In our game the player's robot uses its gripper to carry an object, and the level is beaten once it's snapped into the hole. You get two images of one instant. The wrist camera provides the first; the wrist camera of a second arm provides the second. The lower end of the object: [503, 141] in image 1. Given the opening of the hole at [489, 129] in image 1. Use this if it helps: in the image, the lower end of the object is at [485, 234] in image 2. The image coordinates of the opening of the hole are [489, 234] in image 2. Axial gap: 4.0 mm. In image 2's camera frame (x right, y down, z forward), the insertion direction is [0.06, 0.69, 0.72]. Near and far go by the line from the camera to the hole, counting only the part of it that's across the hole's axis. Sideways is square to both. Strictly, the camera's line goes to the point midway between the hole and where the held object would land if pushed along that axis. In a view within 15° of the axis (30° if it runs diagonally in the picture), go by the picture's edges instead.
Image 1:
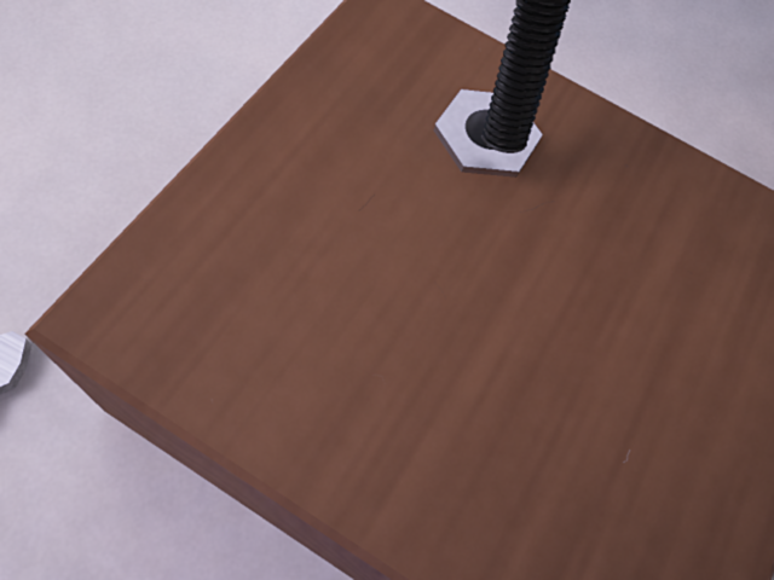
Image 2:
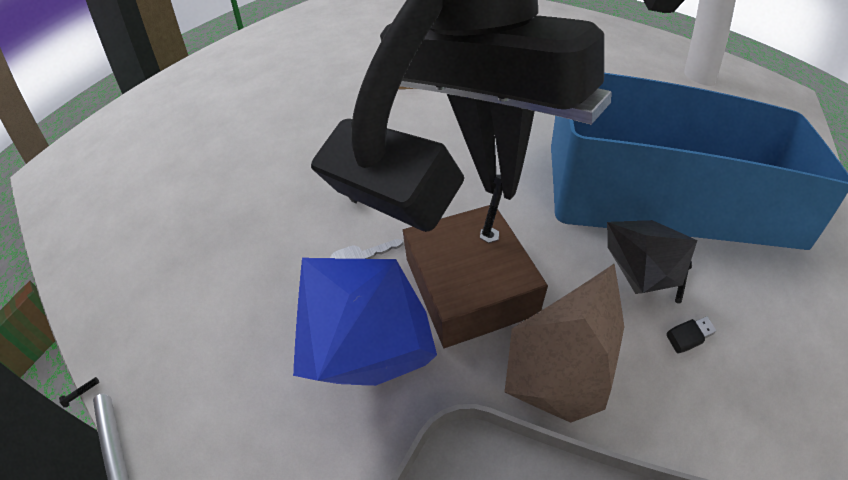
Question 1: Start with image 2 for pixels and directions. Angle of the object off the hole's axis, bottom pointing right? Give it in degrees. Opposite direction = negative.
-11.3
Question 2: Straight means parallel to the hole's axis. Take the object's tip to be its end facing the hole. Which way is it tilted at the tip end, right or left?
left
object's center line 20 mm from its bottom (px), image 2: [494, 204]
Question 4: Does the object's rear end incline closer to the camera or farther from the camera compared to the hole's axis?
farther
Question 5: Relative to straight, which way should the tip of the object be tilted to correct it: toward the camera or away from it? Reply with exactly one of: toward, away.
away
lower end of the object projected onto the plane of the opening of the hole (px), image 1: [493, 163]
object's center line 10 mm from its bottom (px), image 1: [529, 51]
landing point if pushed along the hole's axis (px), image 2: [485, 239]
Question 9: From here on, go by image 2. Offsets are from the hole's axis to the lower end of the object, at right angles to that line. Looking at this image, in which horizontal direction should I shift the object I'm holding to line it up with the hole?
To the right.
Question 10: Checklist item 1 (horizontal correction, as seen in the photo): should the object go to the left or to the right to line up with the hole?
Right
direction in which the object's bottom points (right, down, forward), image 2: [-0.18, 0.85, 0.49]
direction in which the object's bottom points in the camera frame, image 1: [-0.12, 0.72, 0.68]
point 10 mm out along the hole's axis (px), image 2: [490, 222]
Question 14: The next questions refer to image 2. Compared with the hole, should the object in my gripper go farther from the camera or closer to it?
It should go farther from the camera.
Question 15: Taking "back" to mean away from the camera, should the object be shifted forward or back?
back
